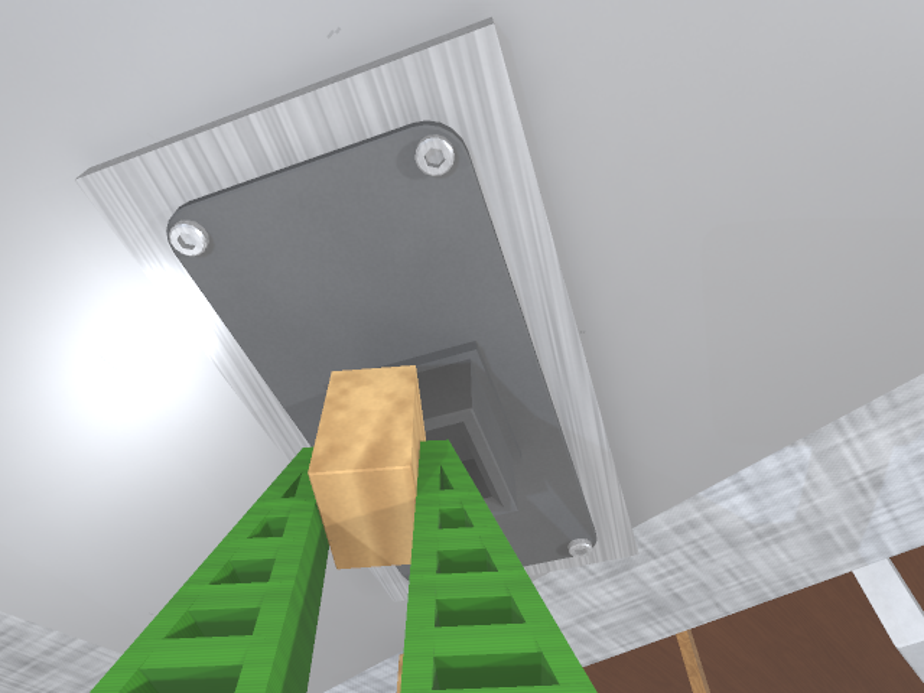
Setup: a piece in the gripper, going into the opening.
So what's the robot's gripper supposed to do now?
Tilt the piece's back end 3.2 deg away from the camera, pivoting on its leading end. Twist it 14.8 deg counterclockwise, as seen from its back end. Move the piece 11.9 mm right and 22.9 mm away from the camera. Then guide it straight in.

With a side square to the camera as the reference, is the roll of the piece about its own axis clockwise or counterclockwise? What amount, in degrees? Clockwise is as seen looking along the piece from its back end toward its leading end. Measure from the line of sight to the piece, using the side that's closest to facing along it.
12.8 deg counterclockwise

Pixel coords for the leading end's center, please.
[382, 415]

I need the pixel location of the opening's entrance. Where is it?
[438, 478]

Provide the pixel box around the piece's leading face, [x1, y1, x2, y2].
[331, 364, 428, 461]

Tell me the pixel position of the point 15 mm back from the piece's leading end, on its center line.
[376, 475]

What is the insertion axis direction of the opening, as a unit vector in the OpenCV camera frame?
[-0.01, -0.61, 0.79]

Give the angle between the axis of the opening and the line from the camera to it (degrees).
49.8

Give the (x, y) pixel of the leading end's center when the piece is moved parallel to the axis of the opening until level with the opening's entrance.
[385, 396]

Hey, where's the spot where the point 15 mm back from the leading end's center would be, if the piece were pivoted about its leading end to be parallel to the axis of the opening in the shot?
[374, 478]

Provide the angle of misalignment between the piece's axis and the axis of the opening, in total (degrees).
3.4
